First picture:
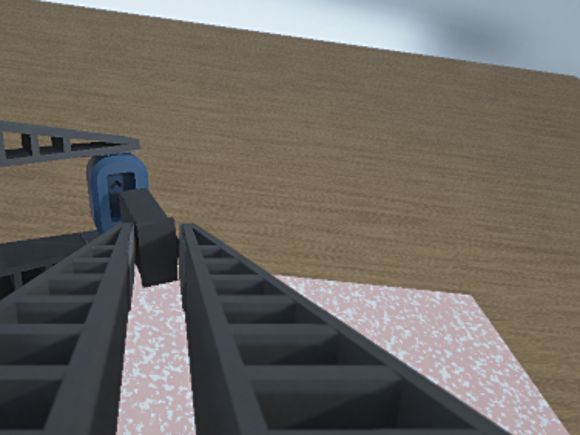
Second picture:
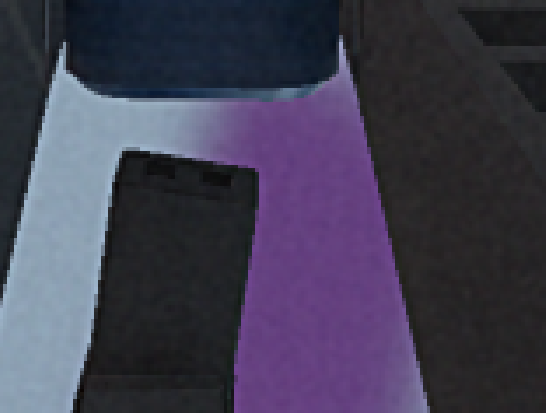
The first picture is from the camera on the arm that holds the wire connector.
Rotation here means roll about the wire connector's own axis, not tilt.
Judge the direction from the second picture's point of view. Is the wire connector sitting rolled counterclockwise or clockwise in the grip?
clockwise
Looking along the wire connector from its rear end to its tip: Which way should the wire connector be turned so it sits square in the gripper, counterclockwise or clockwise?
clockwise
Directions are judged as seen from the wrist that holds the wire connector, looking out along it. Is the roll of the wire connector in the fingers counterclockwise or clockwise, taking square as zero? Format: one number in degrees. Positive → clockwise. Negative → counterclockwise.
-4
